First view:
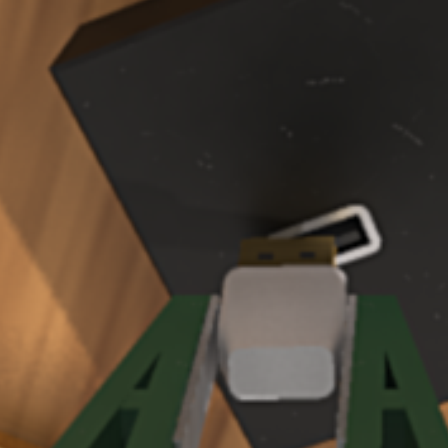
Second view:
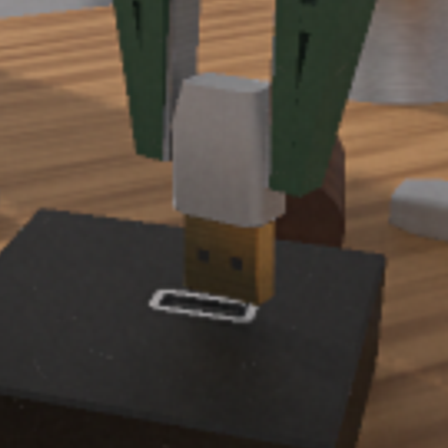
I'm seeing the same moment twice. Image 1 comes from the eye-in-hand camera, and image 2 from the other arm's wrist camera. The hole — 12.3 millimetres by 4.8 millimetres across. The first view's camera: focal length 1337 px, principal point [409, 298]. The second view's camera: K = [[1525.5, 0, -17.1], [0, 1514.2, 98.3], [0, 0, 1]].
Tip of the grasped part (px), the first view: [288, 252]
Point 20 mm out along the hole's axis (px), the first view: [312, 318]
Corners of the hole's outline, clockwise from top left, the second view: [164, 292], [249, 305], [243, 318], [157, 305]
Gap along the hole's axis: 3.4 mm
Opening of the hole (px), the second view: [203, 305]
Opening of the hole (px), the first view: [322, 243]
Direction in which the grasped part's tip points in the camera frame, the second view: [0.05, 0.96, 0.27]
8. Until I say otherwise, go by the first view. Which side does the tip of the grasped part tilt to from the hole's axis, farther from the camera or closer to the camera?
Farther
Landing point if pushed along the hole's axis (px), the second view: [227, 314]
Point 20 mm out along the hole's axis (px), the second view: [210, 173]
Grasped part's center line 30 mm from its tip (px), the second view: [227, 86]
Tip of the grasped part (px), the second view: [228, 292]
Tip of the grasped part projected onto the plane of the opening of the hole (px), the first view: [290, 241]
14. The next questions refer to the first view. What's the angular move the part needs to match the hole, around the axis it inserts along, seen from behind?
21 degrees counterclockwise
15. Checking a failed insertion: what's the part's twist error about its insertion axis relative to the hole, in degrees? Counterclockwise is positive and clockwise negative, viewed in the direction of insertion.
-21°
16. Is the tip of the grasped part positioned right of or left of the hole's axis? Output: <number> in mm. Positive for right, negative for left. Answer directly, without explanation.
-4.2
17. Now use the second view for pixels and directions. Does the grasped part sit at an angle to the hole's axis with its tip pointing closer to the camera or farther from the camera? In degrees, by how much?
Closer, 1°
